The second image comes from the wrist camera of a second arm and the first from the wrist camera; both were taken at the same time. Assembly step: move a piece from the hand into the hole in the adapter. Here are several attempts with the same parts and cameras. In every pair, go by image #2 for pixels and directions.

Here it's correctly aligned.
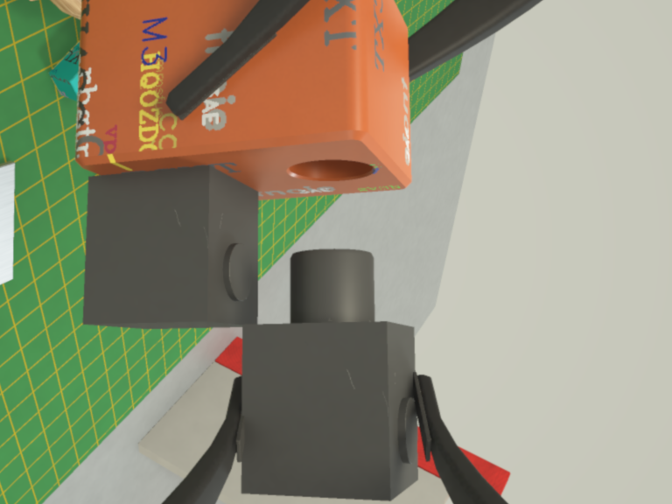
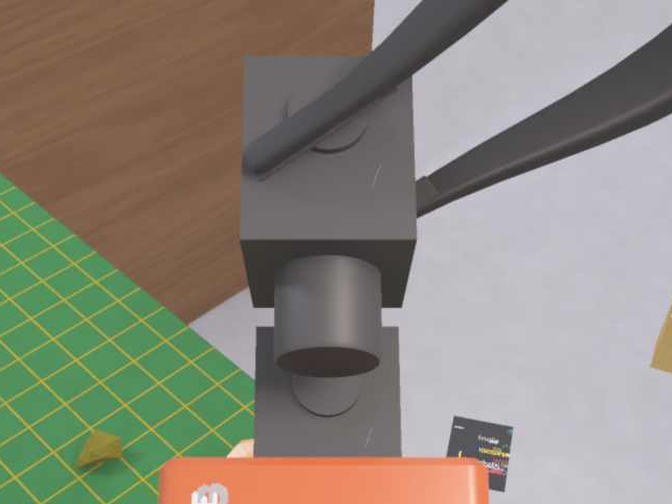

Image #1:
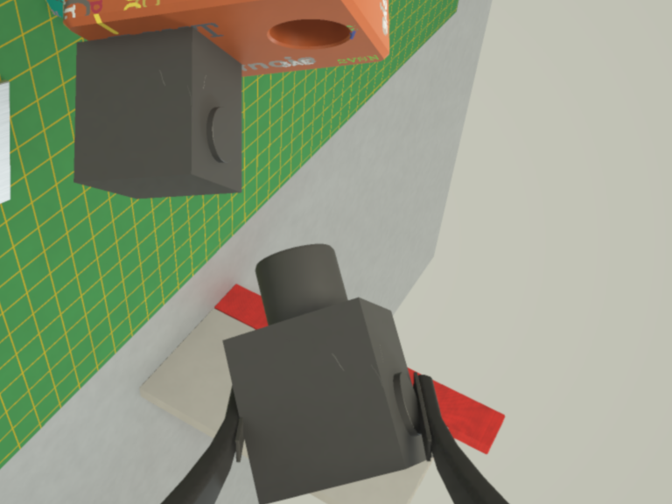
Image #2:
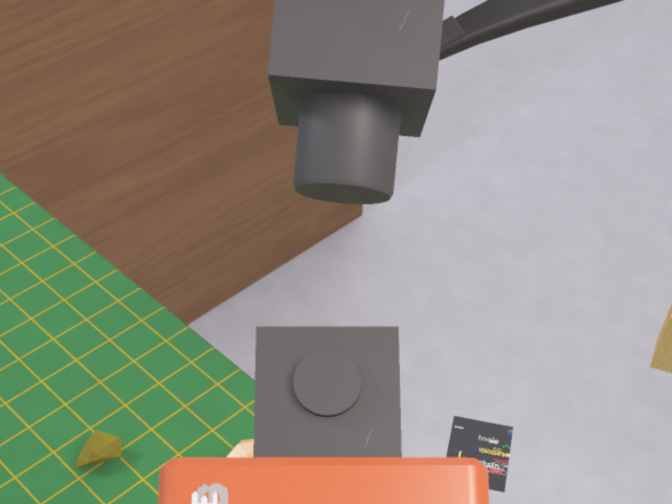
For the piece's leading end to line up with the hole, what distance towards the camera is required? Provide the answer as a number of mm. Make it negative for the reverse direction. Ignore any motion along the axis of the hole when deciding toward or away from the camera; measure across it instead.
3.3

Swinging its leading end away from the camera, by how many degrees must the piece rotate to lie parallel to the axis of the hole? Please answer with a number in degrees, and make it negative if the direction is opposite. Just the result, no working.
-16.3
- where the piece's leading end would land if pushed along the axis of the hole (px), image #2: [344, 476]

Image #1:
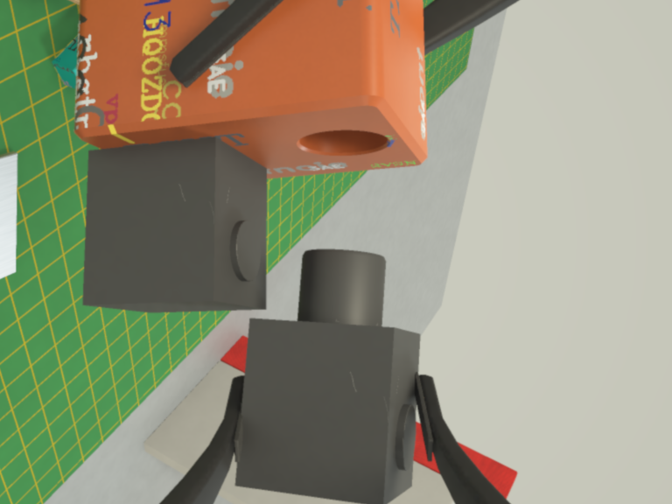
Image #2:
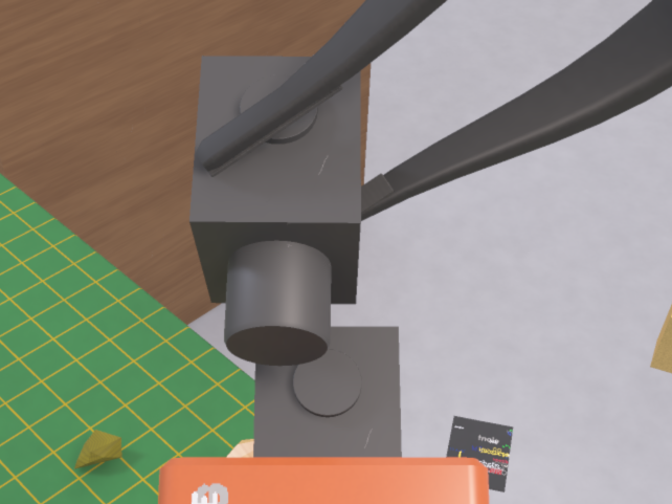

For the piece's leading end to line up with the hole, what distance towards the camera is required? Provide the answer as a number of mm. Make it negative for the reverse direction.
3.0

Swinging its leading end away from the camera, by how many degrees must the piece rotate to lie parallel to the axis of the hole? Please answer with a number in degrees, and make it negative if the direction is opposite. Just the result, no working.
4.7
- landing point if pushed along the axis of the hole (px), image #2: [274, 476]

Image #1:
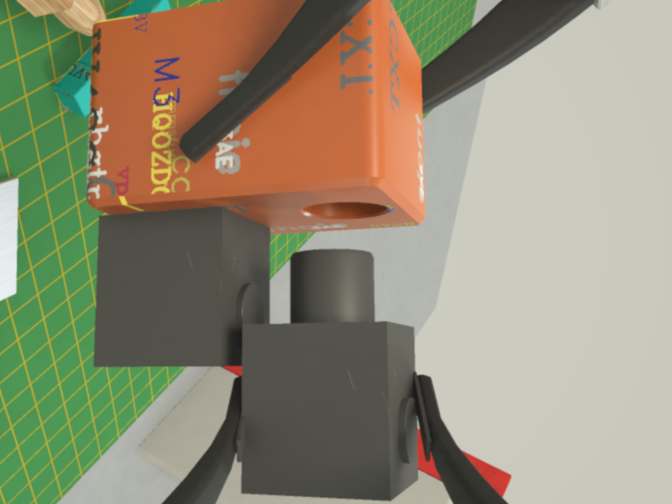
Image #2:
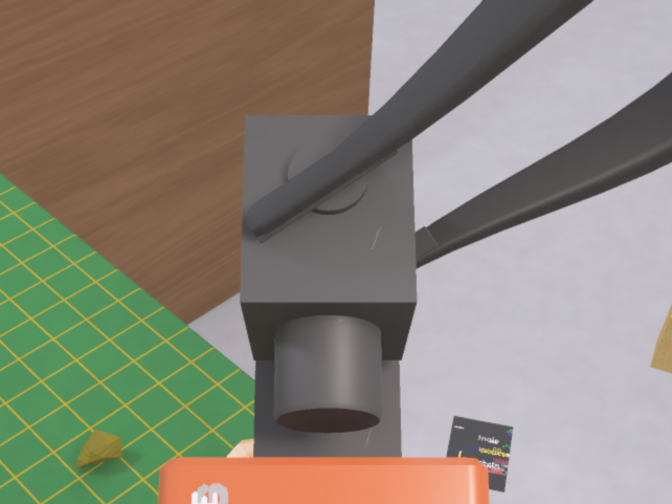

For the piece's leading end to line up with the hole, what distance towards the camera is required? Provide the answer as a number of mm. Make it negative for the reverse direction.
3.2

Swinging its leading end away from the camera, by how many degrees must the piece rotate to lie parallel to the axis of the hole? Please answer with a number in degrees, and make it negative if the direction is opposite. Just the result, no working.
0.0
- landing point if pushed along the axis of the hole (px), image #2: [328, 476]

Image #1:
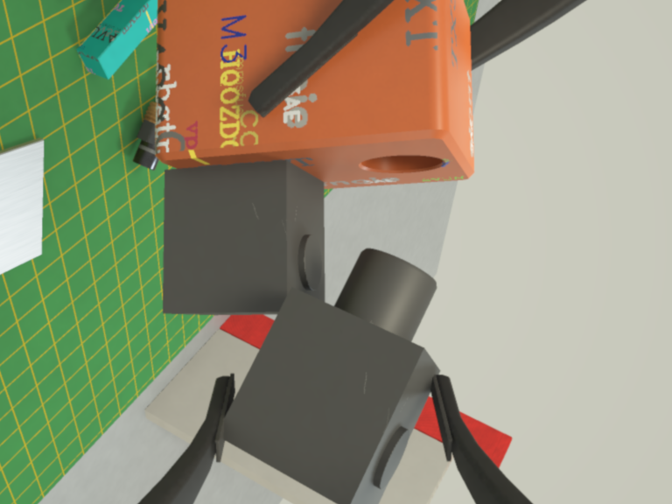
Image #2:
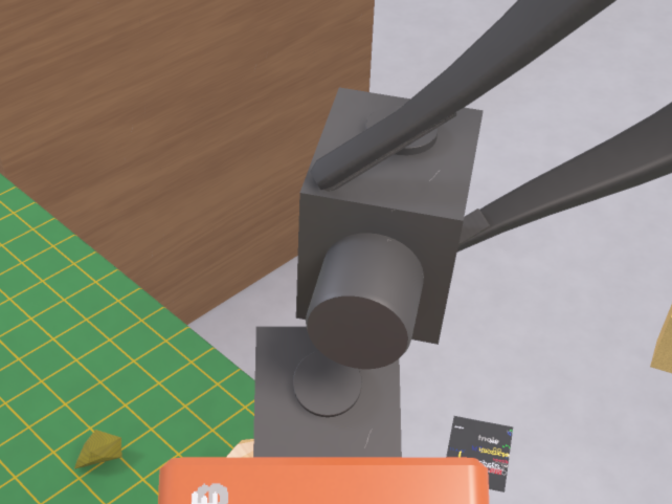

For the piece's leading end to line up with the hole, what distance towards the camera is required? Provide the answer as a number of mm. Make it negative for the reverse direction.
0.0

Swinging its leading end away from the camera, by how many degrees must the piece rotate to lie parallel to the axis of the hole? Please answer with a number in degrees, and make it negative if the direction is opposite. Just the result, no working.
25.1
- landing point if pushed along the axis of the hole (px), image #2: [358, 473]
